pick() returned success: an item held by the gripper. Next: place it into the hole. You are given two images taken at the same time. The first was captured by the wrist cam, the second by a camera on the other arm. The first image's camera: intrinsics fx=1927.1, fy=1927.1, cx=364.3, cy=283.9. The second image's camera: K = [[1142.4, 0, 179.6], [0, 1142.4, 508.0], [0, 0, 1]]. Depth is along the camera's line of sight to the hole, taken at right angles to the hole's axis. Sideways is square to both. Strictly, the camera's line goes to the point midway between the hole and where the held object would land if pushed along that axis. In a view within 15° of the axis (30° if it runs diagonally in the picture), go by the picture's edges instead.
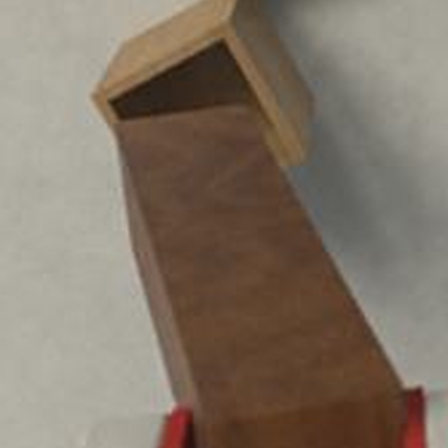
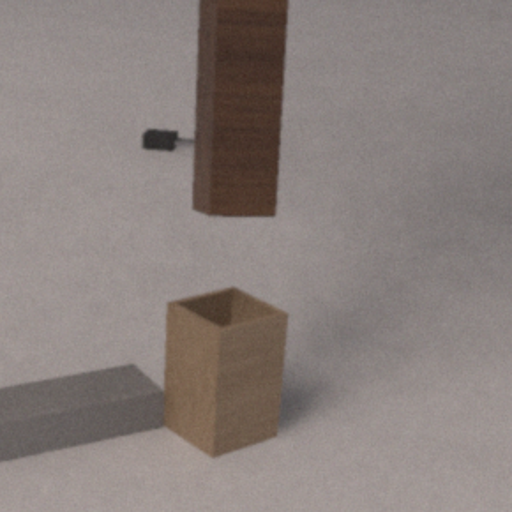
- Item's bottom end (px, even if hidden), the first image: [187, 174]
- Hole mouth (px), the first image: [199, 127]
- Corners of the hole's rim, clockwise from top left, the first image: [106, 101], [223, 37], [290, 153], [175, 214]
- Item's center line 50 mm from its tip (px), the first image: [254, 340]
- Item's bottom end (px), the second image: [233, 213]
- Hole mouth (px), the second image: [227, 307]
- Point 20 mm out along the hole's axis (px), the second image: [232, 219]
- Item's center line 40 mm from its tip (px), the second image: [242, 9]
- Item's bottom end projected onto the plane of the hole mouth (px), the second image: [227, 307]
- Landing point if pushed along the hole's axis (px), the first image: [203, 128]
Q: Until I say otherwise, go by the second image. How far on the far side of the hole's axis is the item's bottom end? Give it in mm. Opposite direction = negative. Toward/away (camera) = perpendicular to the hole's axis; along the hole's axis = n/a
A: 0.5
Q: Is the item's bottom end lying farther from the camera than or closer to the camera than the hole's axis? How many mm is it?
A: Farther, 0.5 mm
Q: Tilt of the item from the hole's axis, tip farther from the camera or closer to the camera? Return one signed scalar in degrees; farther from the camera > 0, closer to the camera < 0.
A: -12.0
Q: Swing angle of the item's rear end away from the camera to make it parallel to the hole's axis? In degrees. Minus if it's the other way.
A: -12.0
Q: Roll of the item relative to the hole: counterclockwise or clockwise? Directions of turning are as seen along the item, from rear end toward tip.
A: Clockwise
